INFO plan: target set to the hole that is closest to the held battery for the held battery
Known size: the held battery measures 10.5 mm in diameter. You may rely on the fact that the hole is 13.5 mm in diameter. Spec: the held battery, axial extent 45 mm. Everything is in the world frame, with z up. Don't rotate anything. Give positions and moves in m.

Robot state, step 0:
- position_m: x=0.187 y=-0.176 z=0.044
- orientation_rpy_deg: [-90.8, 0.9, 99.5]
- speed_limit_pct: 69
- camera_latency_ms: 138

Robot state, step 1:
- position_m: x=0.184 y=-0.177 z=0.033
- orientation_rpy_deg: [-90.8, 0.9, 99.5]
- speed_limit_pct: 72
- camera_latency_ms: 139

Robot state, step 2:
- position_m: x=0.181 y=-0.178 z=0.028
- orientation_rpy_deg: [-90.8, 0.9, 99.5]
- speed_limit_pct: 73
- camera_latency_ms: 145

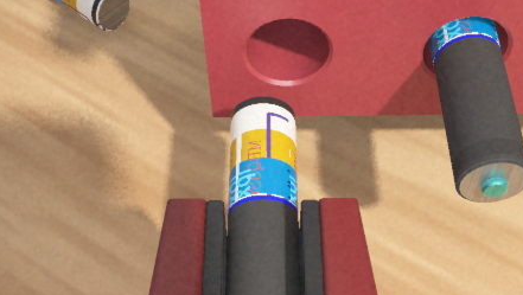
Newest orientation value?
[-90.8, 0.9, 99.5]
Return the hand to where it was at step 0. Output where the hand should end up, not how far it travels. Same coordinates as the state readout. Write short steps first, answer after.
Now at x=0.181 y=-0.178 z=0.028
Move by x=0.006 y=0.002 z=0.016
x: 0.181 + 0.006 = 0.187
y: -0.178 + 0.002 = -0.176
z: 0.028 + 0.016 = 0.044
Answer: x=0.187 y=-0.176 z=0.044
